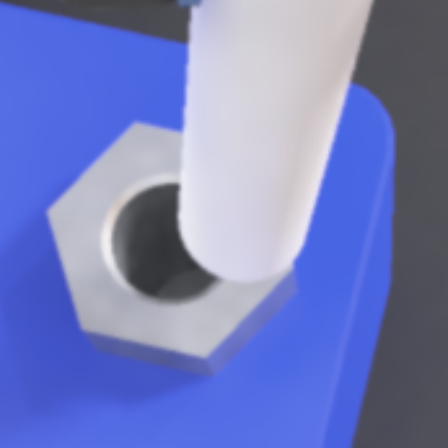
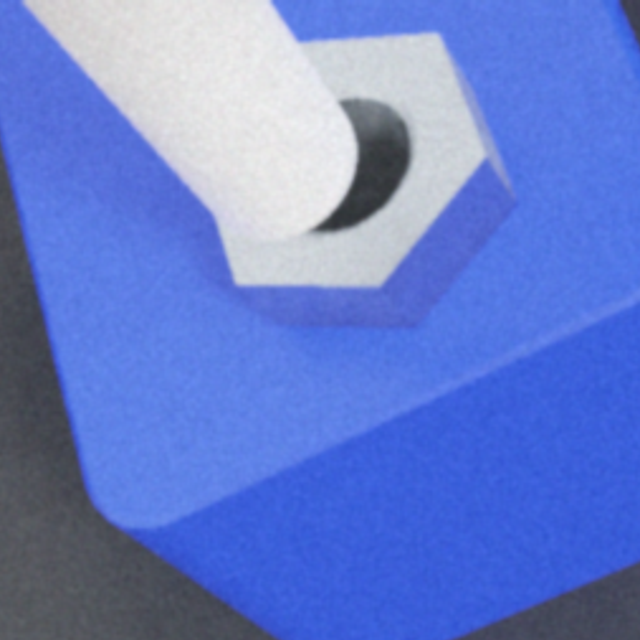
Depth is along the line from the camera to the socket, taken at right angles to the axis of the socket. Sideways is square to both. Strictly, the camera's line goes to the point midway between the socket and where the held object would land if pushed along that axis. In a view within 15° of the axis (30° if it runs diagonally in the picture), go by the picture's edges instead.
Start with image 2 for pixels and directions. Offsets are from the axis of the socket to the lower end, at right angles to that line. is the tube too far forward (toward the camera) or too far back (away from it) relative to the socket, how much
too far forward, 6.9 mm

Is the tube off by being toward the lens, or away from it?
Toward the lens, 6.9 mm.

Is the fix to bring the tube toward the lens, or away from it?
Away from the lens, 6.9 mm.

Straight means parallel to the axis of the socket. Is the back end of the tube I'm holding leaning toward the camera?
Yes.
